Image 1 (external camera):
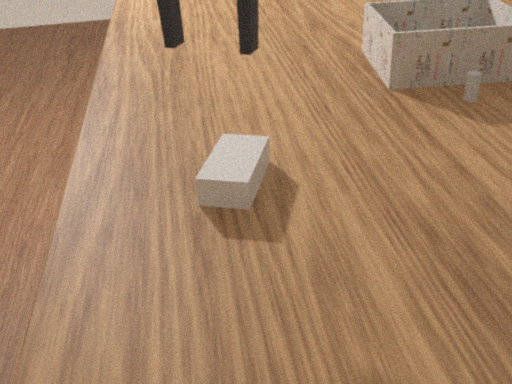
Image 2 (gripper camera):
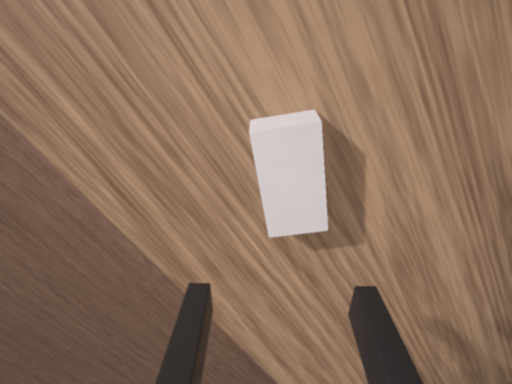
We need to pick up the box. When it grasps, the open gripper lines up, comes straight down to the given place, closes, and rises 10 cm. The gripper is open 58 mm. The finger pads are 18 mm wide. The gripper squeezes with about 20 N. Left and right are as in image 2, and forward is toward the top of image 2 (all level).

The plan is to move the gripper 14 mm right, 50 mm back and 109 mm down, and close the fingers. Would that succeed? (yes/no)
no

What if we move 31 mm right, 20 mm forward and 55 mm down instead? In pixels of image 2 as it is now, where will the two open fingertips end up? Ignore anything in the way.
(280, 191) and (388, 192)
